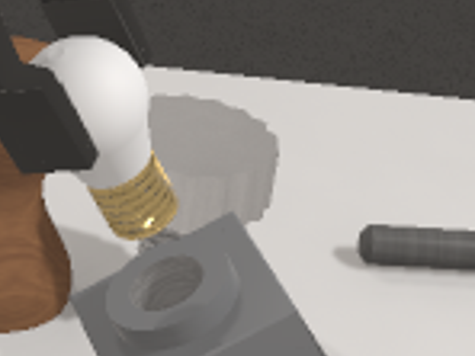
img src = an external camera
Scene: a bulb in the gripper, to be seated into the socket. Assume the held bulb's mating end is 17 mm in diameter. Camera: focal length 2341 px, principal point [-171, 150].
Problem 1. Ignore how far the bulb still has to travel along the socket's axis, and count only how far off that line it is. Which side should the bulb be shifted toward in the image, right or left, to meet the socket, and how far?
Left, 3.0 mm

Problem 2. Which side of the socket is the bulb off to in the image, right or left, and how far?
Right, 3.0 mm

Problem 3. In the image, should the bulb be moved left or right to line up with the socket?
Left

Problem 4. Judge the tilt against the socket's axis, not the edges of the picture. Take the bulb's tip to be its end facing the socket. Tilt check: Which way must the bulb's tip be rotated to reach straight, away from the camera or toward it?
The tip must be rotated 3° toward the camera.

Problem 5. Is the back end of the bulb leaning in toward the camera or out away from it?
toward
